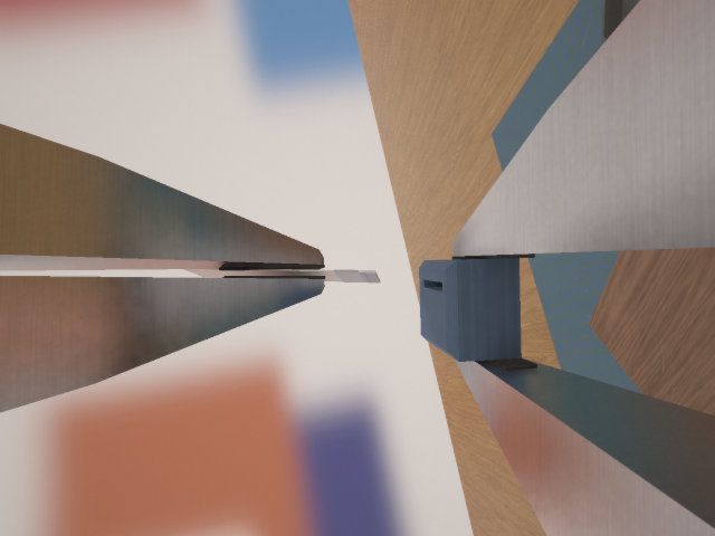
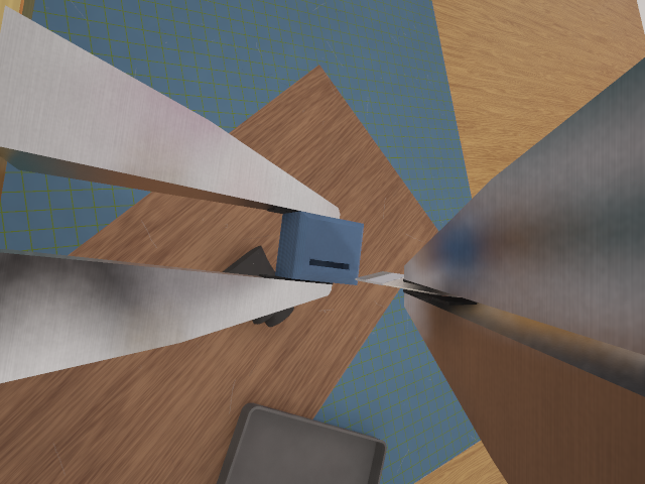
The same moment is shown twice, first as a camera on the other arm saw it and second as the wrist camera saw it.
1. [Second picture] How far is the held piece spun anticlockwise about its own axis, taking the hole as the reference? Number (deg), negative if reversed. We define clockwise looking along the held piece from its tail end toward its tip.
13
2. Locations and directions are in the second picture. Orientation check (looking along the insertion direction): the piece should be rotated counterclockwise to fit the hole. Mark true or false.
False
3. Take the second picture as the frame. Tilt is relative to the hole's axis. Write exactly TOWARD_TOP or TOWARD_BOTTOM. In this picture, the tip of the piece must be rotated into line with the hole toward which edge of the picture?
TOWARD_BOTTOM
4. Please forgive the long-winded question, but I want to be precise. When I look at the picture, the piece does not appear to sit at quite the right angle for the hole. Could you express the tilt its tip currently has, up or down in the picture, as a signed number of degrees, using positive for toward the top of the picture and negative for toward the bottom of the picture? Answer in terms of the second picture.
+3°
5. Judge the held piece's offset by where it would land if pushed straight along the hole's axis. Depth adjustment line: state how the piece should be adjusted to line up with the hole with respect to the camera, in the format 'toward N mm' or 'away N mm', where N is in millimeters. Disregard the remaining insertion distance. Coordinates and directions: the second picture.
toward 7 mm
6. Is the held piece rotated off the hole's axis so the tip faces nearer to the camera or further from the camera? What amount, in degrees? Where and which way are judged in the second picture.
nearer, 15 degrees
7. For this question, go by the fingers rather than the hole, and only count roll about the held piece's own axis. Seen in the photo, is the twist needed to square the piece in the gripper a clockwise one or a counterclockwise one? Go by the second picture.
It's a clockwise twist.
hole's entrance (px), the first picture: (431, 285)
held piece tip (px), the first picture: (377, 277)
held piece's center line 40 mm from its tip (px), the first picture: (228, 274)
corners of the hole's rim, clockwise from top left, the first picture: (422, 279), (441, 282), (441, 291), (423, 287)
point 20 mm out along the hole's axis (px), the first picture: (348, 288)
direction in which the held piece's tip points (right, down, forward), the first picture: [0.99, 0.02, -0.15]
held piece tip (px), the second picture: (369, 275)
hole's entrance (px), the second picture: (330, 264)
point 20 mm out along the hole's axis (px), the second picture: (367, 267)
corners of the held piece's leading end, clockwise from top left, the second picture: (355, 278), (382, 271), (382, 273), (355, 280)
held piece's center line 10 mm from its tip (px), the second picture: (396, 280)
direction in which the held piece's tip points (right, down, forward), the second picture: [-0.70, -0.08, 0.71]
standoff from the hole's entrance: 12 mm
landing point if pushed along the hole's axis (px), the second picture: (348, 273)
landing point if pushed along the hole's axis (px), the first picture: (422, 275)
